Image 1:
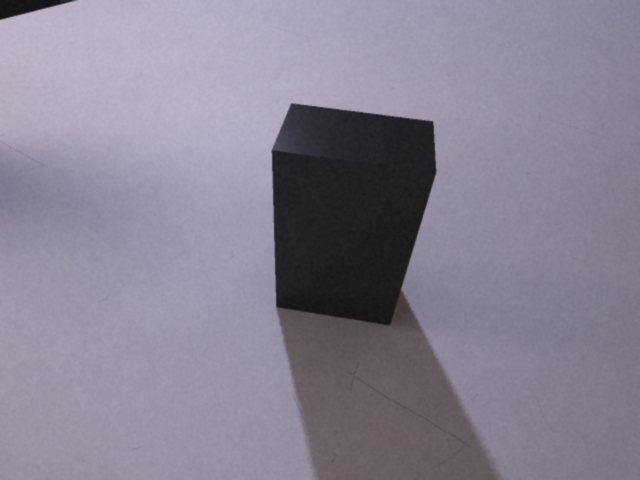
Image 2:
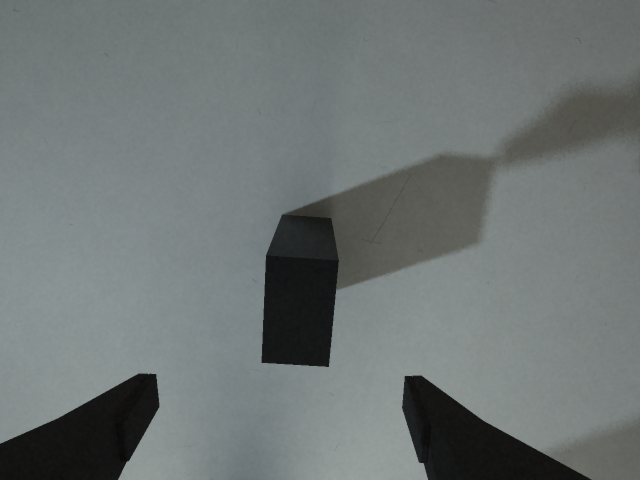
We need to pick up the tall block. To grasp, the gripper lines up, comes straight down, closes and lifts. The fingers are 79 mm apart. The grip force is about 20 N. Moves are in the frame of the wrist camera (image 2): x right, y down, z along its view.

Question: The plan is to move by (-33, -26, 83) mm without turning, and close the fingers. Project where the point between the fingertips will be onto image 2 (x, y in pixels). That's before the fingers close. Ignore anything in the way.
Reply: (233, 282)

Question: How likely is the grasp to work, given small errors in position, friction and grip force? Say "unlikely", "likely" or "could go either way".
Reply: unlikely

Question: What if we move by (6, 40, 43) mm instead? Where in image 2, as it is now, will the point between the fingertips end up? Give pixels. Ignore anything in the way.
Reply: (306, 446)

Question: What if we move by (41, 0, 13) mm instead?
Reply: (400, 377)

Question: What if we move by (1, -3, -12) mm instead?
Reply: (282, 396)

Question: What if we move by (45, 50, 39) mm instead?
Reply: (397, 474)
